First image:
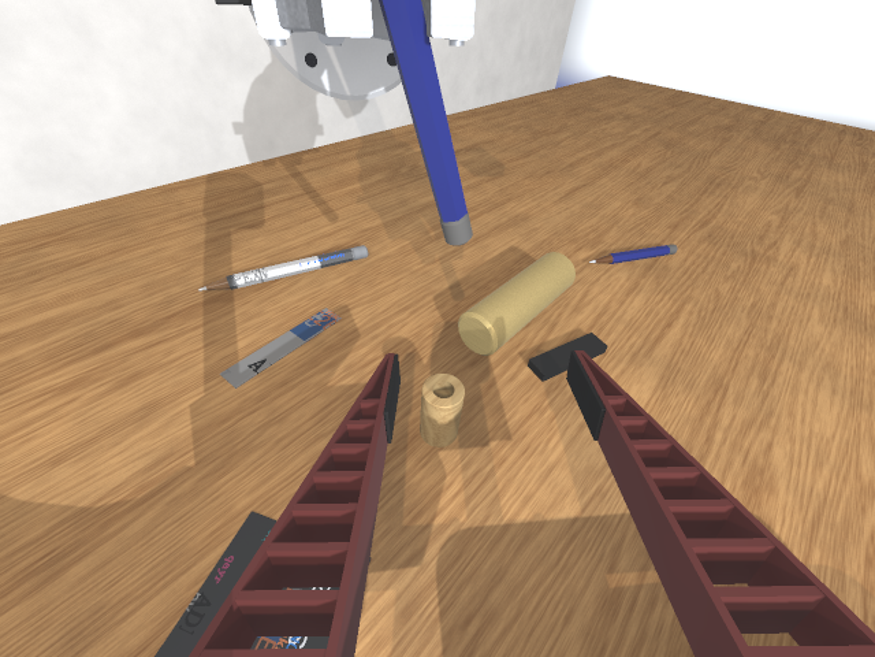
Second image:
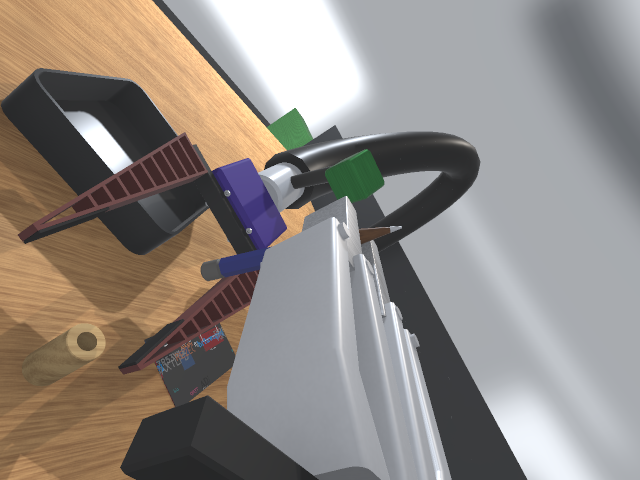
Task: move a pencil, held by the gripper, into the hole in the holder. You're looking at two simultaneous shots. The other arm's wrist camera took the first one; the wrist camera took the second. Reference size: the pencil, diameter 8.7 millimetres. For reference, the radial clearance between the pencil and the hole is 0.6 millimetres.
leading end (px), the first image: (459, 239)
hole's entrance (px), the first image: (443, 389)
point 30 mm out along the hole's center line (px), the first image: (448, 341)
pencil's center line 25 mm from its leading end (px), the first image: (439, 160)
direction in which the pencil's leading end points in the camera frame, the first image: [0.24, 0.65, 0.72]
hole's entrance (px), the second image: (87, 341)
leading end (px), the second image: (204, 272)
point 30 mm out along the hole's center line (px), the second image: (130, 315)
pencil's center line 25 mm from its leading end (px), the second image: (258, 259)
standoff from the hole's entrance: 75.2 mm
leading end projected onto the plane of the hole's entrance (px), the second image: (88, 341)
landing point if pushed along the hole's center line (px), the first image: (442, 389)

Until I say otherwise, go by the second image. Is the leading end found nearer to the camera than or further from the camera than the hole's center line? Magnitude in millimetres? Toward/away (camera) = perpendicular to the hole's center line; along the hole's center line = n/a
0.4 mm further

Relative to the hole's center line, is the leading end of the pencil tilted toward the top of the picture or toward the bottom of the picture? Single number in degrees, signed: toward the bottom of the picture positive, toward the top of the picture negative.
-17

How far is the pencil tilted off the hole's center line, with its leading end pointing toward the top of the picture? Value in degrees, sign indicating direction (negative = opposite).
17

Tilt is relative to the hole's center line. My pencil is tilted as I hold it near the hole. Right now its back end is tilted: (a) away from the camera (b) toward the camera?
a

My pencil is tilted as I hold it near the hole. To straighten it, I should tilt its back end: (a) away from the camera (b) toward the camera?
b

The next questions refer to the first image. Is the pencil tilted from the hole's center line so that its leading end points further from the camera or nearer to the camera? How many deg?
6° further

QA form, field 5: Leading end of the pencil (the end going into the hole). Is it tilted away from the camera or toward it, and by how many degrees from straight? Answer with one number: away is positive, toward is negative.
6°
